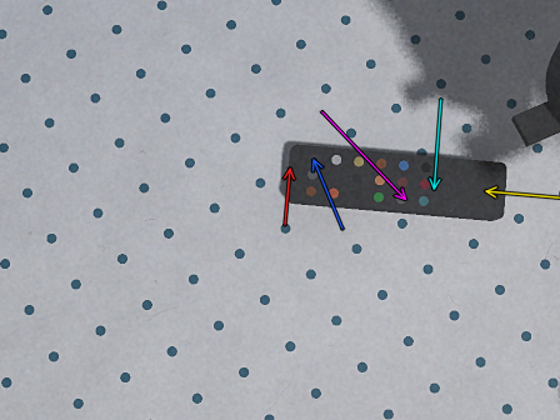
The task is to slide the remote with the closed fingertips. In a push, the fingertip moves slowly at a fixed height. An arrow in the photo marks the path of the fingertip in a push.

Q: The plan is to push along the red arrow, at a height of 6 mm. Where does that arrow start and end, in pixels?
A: From (285, 224) to (290, 168)

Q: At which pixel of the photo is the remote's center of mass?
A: (395, 183)

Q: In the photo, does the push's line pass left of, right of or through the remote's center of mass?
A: Left of it

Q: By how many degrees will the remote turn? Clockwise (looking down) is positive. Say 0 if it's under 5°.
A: 19
